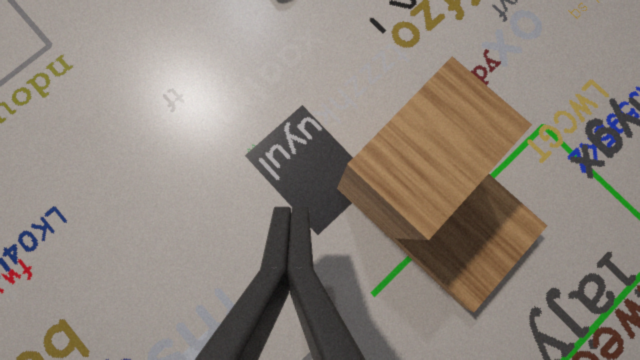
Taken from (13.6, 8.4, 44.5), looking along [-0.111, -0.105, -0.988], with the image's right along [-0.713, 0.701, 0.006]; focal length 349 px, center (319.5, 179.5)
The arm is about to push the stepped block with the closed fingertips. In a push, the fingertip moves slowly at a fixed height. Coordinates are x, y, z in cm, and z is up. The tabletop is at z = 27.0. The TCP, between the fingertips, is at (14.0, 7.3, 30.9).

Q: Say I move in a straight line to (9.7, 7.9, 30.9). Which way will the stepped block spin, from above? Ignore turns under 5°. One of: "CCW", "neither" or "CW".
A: CW

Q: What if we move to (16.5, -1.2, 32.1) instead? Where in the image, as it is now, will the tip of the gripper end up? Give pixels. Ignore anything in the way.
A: (83, 103)

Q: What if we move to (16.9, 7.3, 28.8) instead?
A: (248, 269)
